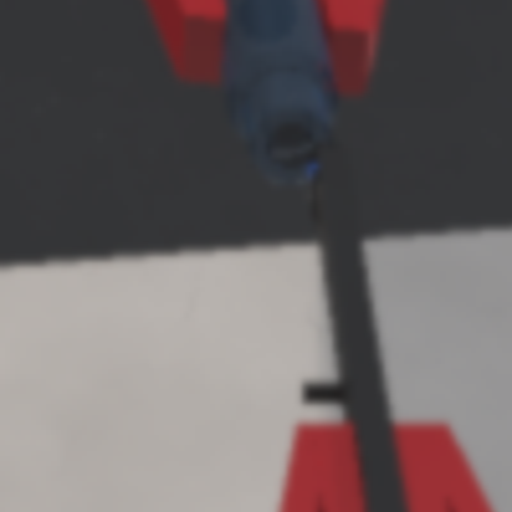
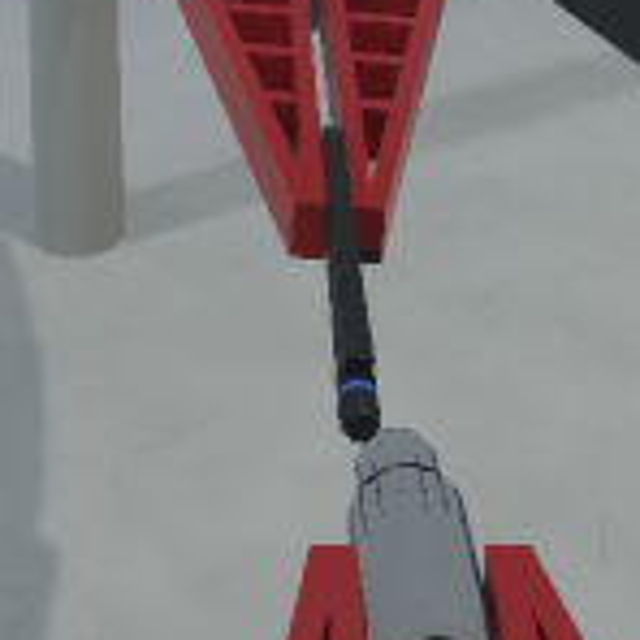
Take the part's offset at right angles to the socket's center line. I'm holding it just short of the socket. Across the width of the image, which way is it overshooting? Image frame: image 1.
To the right.

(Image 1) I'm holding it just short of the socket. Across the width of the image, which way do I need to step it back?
To the left.

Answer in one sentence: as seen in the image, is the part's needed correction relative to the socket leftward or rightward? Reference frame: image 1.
Its needed correction is leftward.

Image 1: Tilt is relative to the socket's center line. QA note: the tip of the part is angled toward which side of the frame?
Right
